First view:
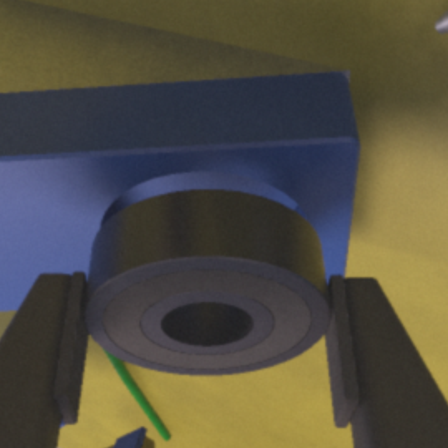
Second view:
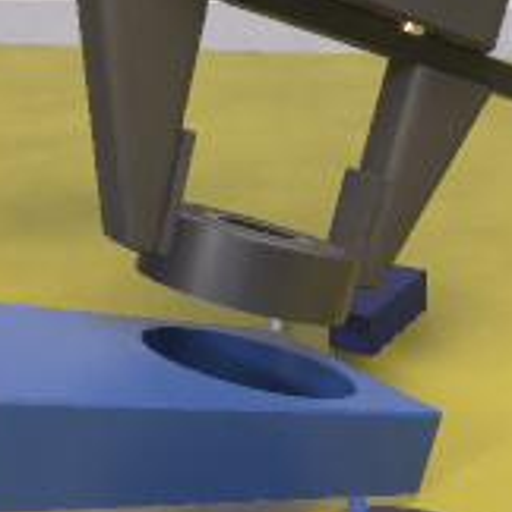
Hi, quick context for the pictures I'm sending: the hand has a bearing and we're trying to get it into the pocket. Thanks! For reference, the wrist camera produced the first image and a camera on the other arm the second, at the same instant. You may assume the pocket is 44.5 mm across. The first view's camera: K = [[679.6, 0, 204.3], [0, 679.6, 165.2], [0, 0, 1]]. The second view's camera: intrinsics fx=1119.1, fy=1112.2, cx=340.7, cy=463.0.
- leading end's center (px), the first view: [206, 260]
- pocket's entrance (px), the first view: [204, 238]
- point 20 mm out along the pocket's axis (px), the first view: [203, 324]
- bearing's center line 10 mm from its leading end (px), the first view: [207, 307]
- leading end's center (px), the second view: [240, 292]
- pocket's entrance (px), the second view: [250, 361]
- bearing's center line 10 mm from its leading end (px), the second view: [253, 245]
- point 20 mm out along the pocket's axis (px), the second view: [274, 264]
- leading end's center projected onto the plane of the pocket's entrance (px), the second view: [227, 346]
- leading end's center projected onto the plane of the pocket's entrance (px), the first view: [207, 211]

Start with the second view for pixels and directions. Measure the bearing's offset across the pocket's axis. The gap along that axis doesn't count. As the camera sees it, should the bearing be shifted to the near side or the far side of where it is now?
the near side

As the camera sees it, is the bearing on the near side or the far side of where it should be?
the far side

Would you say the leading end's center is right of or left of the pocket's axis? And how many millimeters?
5.1 mm left

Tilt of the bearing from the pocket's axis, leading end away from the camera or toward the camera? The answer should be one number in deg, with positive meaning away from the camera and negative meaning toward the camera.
-1

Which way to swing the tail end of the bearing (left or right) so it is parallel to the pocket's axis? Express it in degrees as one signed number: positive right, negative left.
-1

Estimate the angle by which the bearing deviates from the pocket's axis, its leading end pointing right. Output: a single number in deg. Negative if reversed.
-1

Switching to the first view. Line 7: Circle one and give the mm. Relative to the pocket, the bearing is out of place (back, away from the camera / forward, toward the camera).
Forward, toward the camera, 9.6 mm

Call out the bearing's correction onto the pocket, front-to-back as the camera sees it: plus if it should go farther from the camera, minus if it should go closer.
+9.6 mm
